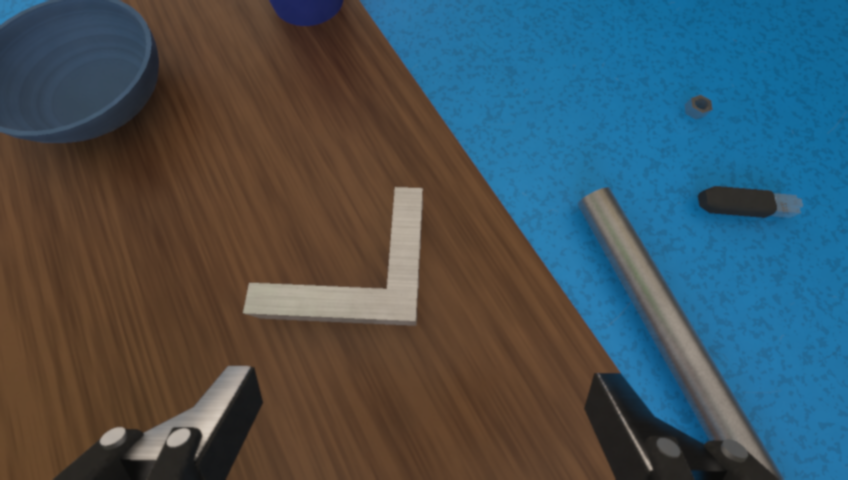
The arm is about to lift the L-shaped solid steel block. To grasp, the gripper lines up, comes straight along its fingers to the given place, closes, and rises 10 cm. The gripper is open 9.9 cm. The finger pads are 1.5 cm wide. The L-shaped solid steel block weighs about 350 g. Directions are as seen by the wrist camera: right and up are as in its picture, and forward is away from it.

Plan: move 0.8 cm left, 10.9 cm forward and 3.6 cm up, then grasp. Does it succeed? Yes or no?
No

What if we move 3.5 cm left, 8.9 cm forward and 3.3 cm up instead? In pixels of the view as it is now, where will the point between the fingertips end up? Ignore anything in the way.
[358, 261]

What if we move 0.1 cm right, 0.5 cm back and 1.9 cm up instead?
[427, 328]

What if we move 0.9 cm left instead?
[393, 387]

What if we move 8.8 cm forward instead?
[423, 322]
